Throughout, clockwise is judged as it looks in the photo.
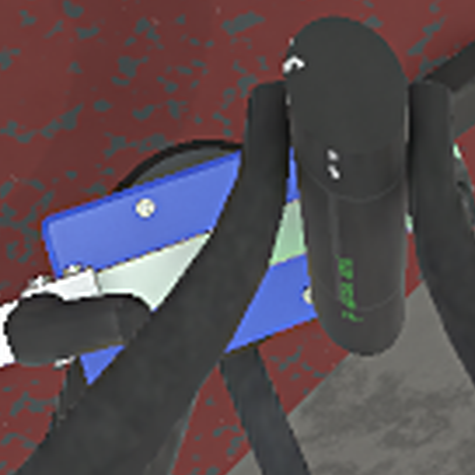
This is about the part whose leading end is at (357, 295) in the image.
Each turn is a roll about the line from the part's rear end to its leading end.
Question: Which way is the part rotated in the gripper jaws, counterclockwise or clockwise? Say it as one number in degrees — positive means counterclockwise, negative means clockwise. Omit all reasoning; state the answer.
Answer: 19.9

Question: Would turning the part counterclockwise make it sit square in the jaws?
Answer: No

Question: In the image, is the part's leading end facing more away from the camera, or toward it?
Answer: Away
